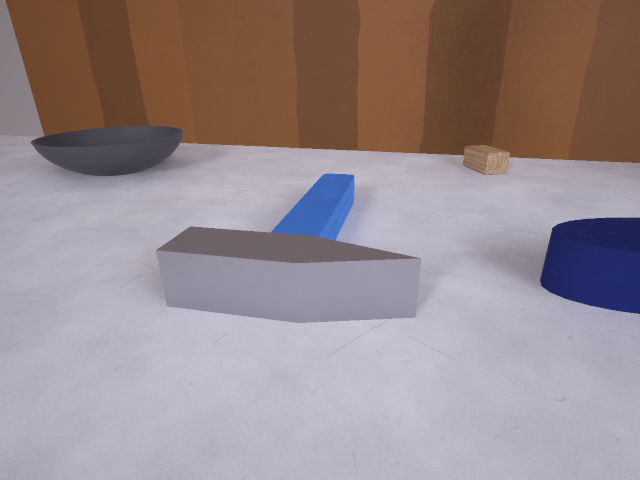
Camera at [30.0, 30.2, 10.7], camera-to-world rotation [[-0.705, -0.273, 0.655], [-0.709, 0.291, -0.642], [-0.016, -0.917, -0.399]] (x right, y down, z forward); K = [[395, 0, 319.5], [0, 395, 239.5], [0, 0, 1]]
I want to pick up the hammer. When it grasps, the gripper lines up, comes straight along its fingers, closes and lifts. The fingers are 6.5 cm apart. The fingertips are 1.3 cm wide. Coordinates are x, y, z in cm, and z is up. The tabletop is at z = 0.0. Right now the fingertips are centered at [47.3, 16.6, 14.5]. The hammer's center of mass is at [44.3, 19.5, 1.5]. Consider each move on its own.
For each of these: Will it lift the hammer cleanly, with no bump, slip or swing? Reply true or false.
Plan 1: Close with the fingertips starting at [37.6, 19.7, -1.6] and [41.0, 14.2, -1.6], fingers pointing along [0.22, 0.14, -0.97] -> false
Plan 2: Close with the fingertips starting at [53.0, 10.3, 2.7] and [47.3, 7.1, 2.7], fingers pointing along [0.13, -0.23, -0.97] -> false
